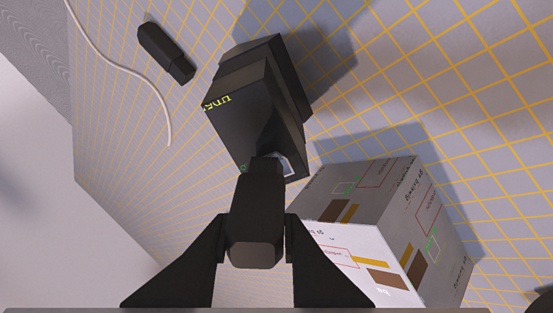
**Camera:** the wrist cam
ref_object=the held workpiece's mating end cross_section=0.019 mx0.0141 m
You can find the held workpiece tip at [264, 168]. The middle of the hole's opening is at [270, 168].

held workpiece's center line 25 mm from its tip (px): [260, 198]
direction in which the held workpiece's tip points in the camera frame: [0.04, -0.49, 0.87]
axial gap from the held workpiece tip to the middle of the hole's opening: 9 mm
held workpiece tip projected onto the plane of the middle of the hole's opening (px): [265, 159]
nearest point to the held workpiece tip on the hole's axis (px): [269, 177]
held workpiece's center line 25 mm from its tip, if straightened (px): [263, 198]

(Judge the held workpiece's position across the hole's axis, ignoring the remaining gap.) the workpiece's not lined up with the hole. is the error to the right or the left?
to the left

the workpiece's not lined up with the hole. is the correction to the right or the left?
to the right

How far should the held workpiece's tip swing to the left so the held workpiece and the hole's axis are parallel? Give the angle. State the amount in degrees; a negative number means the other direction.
2.5

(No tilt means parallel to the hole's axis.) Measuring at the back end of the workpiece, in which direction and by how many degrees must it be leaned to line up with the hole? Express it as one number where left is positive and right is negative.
-2.5°

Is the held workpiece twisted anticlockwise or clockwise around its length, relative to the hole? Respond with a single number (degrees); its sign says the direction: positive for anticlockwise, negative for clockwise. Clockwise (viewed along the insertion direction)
-23.9

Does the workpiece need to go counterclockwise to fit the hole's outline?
Yes

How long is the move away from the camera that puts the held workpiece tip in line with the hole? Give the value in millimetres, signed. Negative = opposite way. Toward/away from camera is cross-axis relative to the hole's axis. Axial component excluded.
5
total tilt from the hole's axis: 2.6°
